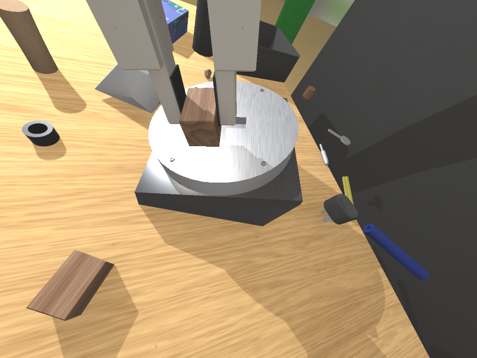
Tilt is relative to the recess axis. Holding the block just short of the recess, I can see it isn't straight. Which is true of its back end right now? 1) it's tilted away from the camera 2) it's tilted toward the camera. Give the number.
2
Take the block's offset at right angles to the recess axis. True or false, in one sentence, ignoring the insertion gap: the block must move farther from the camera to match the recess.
True, it must move farther from the camera.
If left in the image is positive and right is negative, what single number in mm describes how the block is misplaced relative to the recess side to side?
+21.0 mm
